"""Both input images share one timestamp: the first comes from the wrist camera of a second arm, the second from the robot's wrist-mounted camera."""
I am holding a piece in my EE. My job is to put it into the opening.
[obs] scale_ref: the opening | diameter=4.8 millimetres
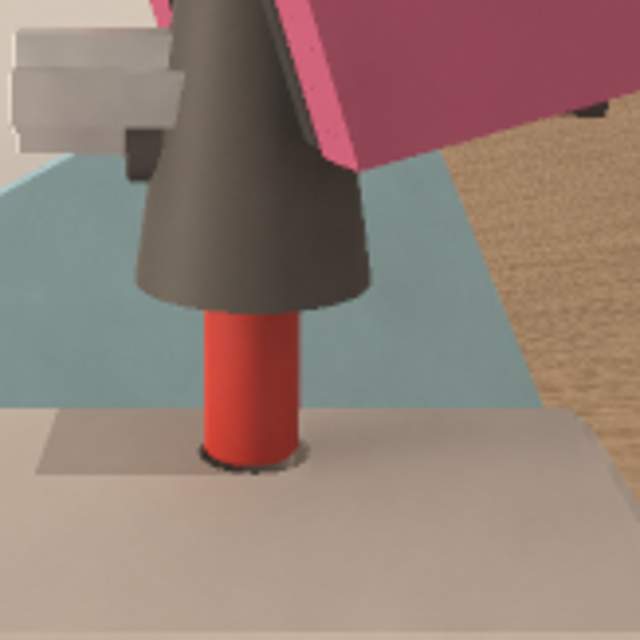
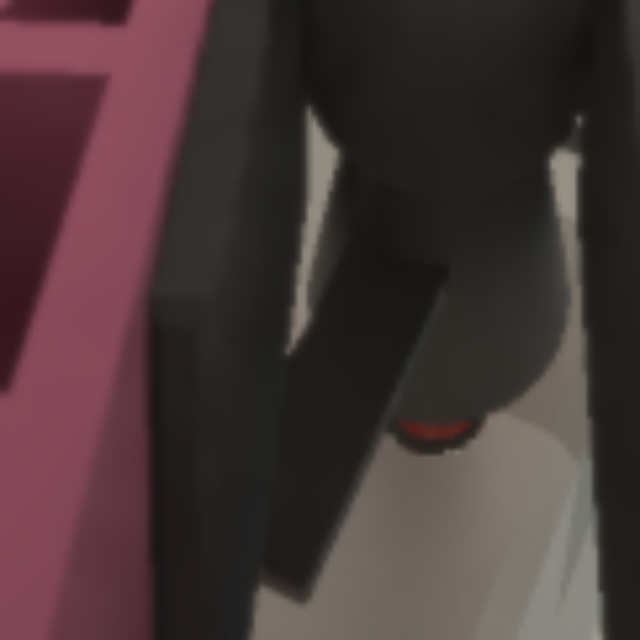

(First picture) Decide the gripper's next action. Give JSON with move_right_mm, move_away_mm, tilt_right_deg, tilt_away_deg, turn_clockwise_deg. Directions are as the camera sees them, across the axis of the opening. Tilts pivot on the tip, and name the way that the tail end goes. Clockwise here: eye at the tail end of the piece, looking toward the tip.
{"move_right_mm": 0.2, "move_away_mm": 0.0, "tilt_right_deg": -1, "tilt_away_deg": 0, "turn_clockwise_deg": 0}
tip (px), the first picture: (251, 446)
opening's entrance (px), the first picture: (254, 450)
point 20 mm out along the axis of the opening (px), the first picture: (255, 9)
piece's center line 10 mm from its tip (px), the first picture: (253, 234)
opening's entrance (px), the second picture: (433, 392)
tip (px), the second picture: (435, 387)
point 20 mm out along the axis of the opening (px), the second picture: (448, 119)
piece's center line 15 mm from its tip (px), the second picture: (442, 192)
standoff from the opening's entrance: 0.2 mm
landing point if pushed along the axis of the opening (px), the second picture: (435, 389)
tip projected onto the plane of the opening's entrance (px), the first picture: (251, 450)
